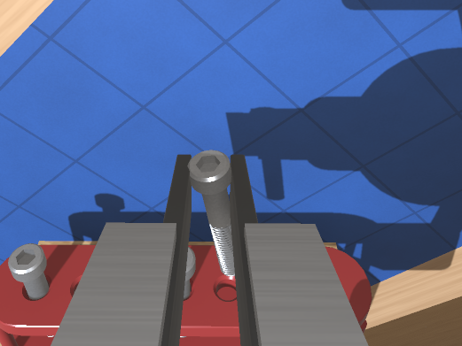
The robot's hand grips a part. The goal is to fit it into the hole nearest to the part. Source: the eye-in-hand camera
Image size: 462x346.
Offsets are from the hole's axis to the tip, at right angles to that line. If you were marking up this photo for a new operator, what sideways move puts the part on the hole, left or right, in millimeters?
Left, 1.0 mm

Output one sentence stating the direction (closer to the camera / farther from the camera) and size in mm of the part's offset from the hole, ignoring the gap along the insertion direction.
The part is 5.3 mm closer to the camera.

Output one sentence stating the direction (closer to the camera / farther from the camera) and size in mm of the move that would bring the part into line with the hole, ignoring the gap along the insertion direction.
Move it 5.3 mm farther from the camera.

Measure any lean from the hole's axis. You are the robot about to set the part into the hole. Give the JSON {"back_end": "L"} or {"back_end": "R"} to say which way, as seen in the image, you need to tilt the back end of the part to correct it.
{"back_end": "R"}
